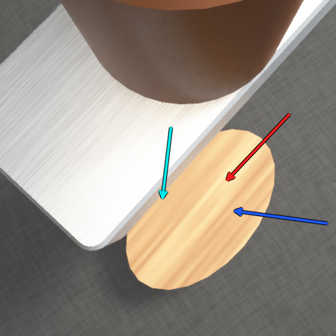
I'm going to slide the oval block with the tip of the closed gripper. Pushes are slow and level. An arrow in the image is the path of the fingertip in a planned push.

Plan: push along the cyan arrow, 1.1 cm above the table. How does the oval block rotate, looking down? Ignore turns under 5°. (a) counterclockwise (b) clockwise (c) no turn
a
